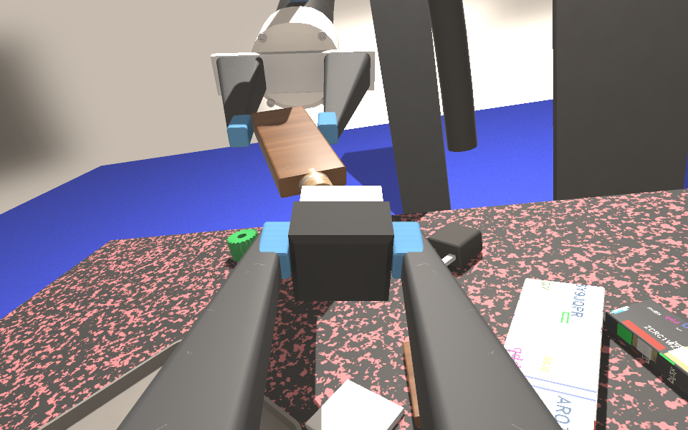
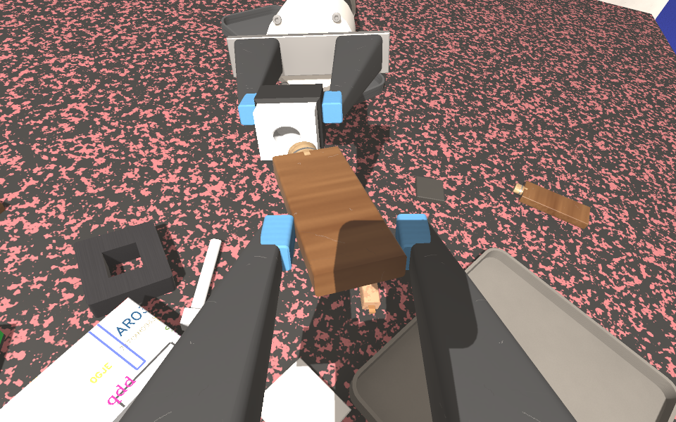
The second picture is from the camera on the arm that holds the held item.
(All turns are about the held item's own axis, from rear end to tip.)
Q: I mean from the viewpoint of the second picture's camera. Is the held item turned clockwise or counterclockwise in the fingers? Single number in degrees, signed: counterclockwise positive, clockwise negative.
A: 0
